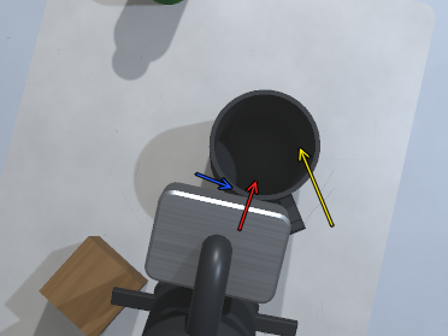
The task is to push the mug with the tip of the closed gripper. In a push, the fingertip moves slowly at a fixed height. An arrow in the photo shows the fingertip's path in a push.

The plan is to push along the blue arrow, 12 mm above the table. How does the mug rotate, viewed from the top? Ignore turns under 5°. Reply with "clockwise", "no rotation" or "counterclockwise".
counterclockwise

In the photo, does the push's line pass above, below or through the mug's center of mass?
Below it

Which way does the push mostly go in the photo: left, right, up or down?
right

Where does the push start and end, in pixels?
From [196, 174] to [230, 187]
